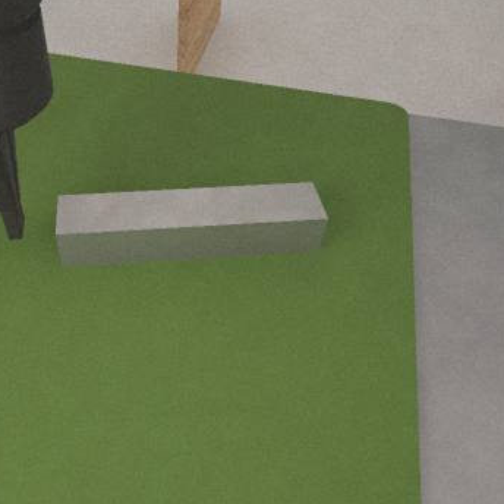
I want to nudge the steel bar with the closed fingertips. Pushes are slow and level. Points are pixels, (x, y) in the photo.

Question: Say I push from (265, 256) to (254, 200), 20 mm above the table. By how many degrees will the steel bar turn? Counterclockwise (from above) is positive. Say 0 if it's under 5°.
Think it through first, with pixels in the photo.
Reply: In the photo, it goes mostly up.
The center of mass is at (189, 223). Projected to the push's height, it's at (190, 214).
The push's line passes right of the center of mass.
Pushing up, right of the center of mass, turns it counterclockwise.
Answer: 23
